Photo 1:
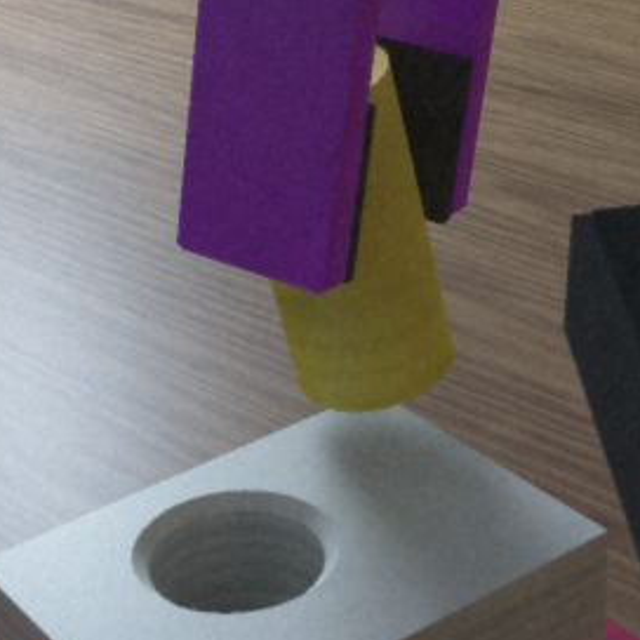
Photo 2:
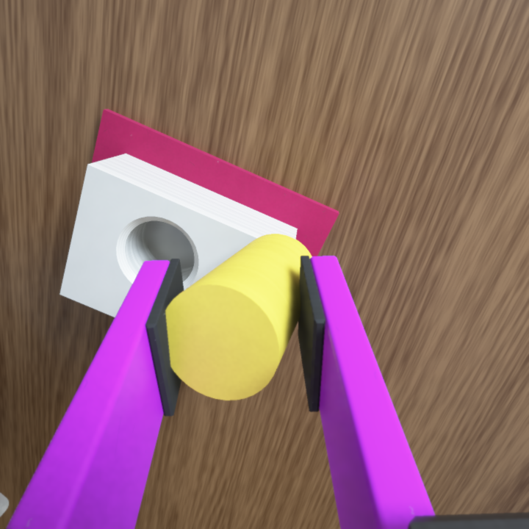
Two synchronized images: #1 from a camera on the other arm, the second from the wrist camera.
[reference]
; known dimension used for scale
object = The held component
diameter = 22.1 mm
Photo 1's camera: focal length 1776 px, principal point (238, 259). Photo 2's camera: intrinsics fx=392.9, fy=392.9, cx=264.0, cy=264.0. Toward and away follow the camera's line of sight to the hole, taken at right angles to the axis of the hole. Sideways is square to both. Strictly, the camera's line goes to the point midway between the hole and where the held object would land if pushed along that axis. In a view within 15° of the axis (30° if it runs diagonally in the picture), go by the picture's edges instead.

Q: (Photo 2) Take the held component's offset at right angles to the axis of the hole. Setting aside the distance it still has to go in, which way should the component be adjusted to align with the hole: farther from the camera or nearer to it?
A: Farther
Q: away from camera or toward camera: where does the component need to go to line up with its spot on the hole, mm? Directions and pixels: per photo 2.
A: away from camera, 20 mm
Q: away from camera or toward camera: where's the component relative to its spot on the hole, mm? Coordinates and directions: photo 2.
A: toward camera, 20 mm
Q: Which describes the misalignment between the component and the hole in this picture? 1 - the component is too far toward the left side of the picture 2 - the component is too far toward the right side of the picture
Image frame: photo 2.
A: 2
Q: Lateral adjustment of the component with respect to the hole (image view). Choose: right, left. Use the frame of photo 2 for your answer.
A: Left
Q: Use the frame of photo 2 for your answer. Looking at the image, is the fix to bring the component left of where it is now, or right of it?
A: The fix is to bring it left.
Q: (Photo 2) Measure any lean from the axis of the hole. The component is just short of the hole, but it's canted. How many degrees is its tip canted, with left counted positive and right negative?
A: -11°
